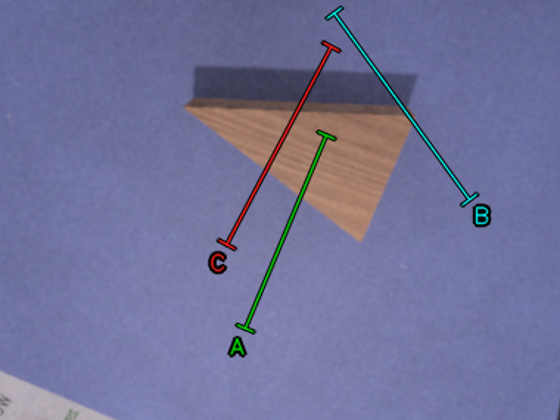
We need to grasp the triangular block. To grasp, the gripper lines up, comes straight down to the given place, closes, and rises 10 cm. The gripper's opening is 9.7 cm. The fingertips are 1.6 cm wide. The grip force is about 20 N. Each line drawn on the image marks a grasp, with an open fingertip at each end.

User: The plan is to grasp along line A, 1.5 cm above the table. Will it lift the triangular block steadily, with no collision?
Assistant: No
